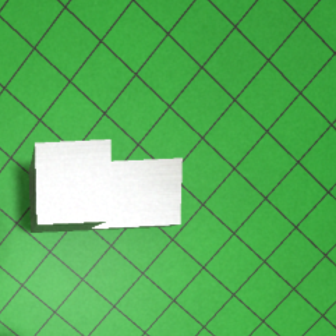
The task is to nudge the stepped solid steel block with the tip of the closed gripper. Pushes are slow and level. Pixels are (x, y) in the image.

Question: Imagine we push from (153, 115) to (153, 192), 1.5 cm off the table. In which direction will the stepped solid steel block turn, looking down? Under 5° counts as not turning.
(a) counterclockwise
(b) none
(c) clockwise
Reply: c
